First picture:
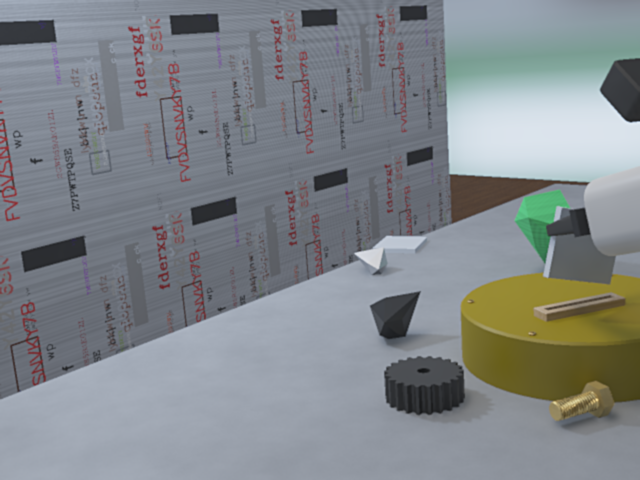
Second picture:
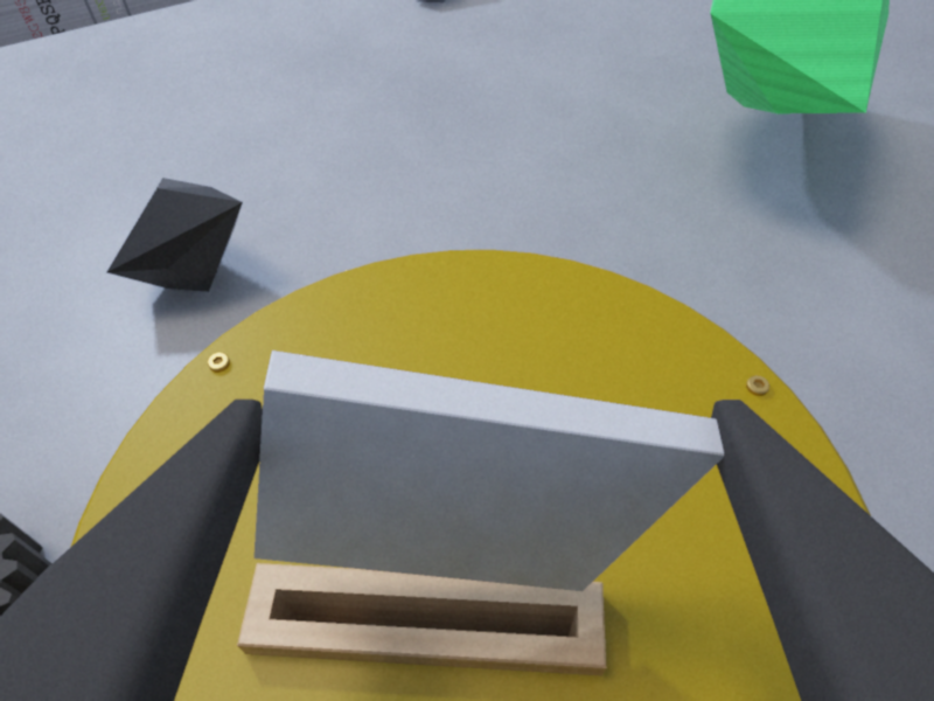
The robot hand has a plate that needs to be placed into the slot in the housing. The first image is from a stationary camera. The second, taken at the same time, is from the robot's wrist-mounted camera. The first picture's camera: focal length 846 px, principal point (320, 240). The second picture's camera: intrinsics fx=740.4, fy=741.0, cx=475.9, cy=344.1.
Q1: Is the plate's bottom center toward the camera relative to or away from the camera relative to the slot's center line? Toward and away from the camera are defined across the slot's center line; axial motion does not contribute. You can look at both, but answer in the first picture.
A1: Away
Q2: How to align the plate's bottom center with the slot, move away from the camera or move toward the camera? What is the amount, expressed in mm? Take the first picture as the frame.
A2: 4 mm toward
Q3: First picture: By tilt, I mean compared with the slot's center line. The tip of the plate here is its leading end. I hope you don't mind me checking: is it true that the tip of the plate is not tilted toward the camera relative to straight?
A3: No
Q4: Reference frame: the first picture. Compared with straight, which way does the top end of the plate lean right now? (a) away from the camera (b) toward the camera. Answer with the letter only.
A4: a
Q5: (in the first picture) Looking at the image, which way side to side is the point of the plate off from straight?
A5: Left
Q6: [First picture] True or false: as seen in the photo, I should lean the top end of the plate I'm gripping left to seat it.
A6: True
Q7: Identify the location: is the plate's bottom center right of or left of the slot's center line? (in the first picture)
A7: Left
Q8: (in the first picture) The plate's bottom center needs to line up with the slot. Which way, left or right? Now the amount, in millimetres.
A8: 2 mm right
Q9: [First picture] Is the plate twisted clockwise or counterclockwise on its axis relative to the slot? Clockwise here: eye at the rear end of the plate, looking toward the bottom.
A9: Counterclockwise
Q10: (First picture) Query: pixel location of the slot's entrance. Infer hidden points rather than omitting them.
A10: (579, 302)
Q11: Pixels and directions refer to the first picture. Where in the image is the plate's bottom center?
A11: (577, 280)
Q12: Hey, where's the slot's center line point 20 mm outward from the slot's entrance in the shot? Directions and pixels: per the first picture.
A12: (579, 274)
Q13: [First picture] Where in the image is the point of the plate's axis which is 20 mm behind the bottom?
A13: (582, 252)
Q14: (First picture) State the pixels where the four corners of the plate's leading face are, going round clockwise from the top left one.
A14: (543, 276), (605, 283), (610, 284), (548, 277)
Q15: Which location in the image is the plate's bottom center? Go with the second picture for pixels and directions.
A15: (425, 560)
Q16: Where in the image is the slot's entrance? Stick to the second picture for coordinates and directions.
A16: (423, 612)
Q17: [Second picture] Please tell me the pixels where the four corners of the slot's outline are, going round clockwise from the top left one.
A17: (275, 588), (577, 605), (578, 637), (268, 619)
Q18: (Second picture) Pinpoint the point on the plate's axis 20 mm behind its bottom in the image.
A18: (453, 509)
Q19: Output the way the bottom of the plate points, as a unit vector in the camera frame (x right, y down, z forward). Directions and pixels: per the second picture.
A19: [-0.25, 0.60, 0.76]
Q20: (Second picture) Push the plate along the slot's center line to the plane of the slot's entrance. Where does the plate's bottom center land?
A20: (431, 590)
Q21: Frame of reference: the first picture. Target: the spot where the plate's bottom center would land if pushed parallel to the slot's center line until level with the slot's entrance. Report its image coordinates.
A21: (577, 300)
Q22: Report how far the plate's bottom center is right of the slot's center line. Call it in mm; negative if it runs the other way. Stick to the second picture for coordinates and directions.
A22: 2
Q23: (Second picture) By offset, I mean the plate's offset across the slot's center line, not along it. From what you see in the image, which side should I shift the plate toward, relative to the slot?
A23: The left
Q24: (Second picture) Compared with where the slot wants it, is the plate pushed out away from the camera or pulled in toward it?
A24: Pushed out
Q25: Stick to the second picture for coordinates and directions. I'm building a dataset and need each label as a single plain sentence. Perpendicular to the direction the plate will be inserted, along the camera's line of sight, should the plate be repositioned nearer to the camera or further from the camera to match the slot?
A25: It should be repositioned nearer to the camera.
